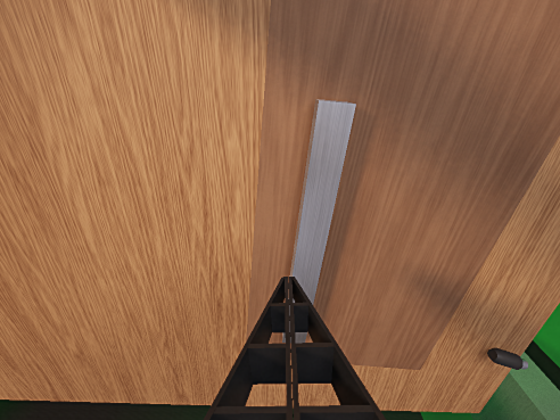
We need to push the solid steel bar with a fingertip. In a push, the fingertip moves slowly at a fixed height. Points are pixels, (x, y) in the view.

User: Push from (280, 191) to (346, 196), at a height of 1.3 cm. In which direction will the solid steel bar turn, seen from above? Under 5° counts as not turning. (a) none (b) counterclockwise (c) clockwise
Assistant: c
